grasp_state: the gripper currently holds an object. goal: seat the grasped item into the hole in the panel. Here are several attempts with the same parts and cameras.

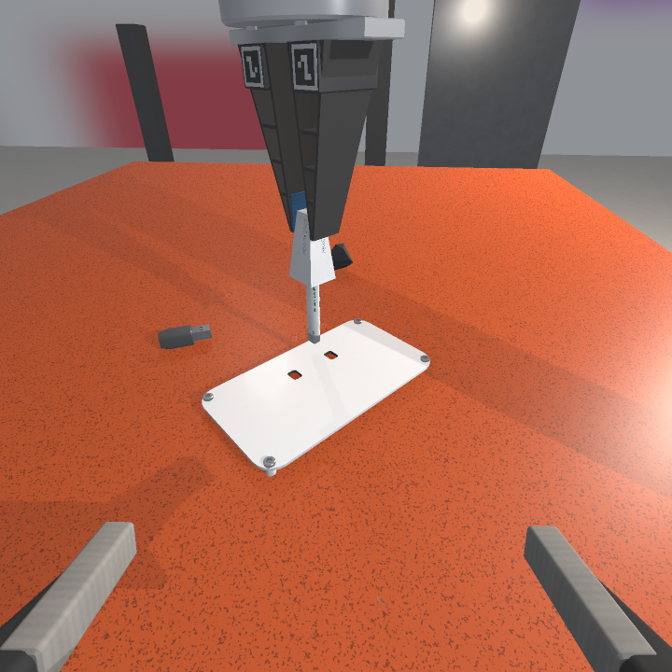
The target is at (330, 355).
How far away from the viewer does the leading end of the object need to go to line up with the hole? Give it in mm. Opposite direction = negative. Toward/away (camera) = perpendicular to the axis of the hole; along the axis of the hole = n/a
-7

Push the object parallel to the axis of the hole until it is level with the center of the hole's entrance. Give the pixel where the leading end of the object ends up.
(314, 348)

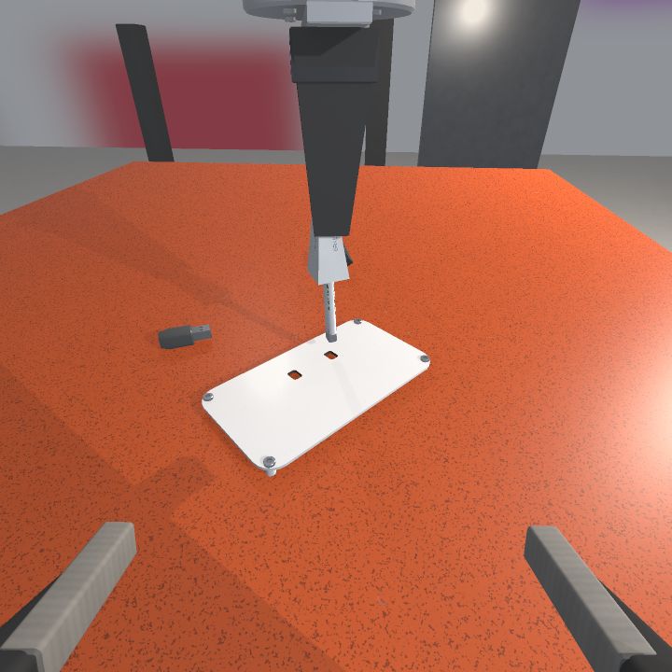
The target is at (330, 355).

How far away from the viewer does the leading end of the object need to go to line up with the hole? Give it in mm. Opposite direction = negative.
-3

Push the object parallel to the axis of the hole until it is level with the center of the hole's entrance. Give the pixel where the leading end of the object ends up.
(331, 351)

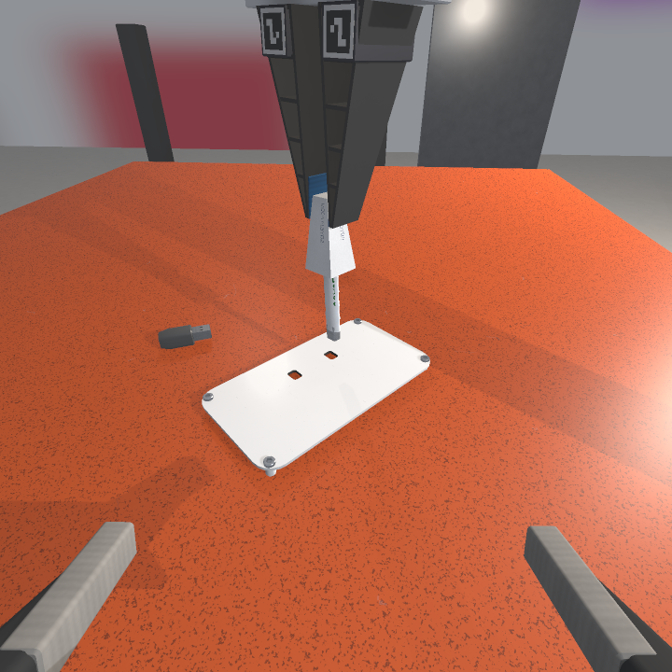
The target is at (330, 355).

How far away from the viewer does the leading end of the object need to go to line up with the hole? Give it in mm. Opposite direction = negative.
7

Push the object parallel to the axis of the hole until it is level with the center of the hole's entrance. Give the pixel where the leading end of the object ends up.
(333, 361)

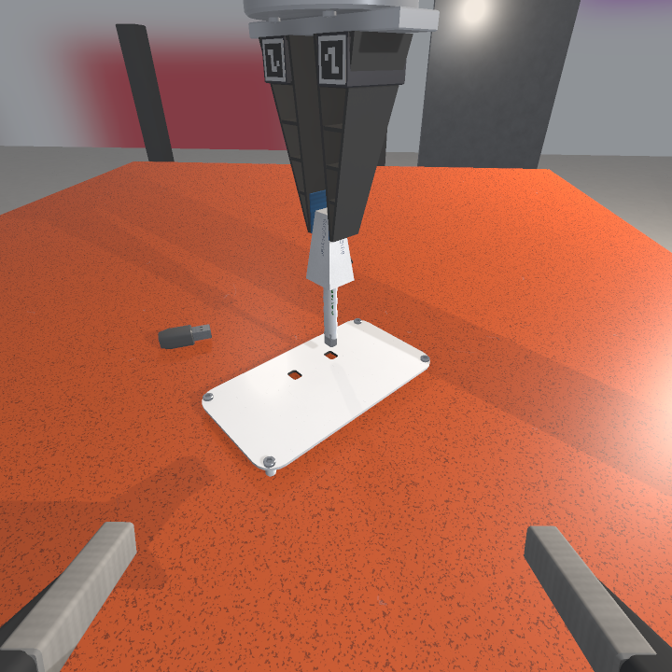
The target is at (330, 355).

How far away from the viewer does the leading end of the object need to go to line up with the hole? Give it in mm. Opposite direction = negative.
0

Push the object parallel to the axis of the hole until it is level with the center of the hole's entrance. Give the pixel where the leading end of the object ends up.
(330, 355)

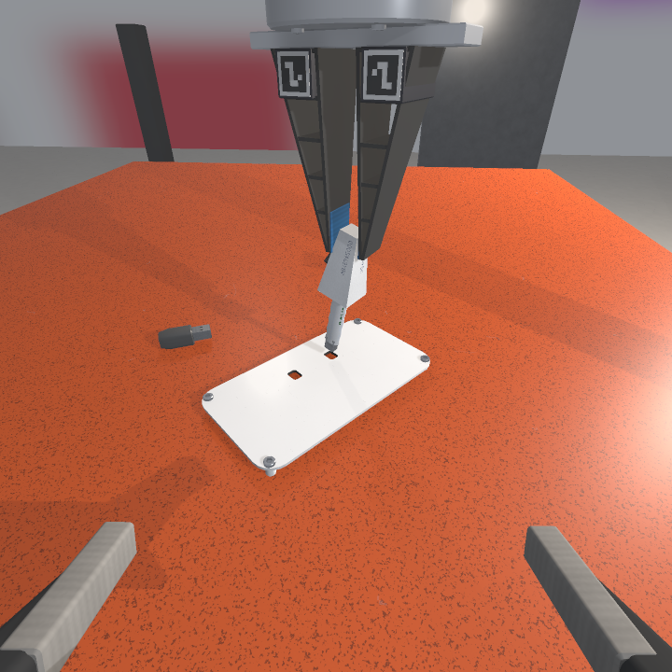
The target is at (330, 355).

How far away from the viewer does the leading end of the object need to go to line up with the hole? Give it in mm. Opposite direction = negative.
0

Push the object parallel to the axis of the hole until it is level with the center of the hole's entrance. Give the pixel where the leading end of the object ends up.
(330, 355)
